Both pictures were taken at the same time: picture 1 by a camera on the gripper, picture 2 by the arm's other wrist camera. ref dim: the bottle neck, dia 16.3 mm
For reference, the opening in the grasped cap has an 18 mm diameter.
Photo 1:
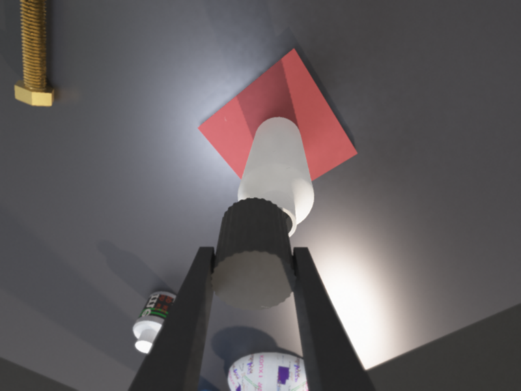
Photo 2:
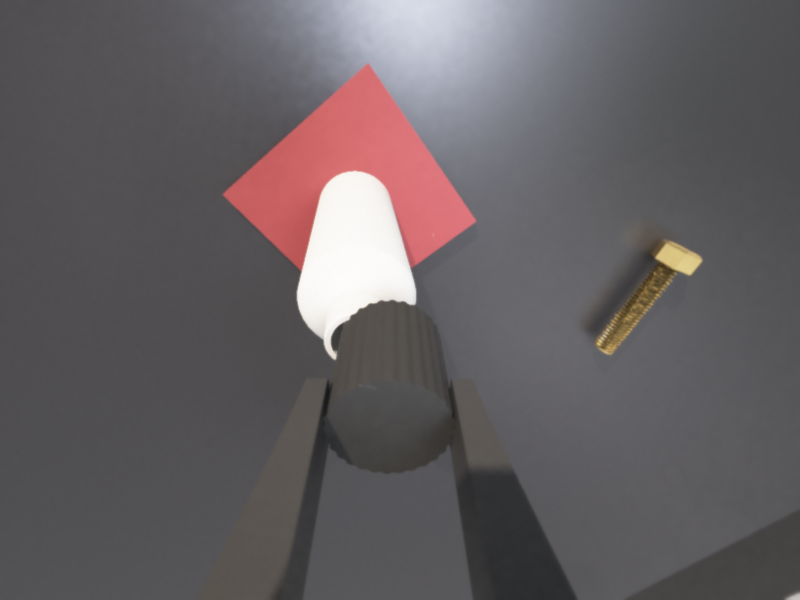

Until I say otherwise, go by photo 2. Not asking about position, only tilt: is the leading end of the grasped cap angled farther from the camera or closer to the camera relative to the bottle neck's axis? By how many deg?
farther, 1 degree
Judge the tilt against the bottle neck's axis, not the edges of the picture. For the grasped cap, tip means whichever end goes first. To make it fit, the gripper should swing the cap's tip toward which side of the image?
Left
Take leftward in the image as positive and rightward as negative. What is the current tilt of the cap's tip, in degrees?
-5°
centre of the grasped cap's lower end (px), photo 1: (254,225)
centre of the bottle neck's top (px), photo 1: (274,224)
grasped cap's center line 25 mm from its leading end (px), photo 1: (253,278)
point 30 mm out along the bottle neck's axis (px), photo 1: (271,289)
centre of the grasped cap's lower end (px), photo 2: (390,342)
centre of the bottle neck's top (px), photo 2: (358,341)
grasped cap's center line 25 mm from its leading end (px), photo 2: (389,422)
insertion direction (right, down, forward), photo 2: [-0.10, -0.51, 0.86]
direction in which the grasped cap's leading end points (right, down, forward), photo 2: [-0.02, -0.49, 0.87]
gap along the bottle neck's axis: 0.0011 m
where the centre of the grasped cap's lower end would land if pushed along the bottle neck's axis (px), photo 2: (389,340)
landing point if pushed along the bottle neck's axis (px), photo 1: (254,223)
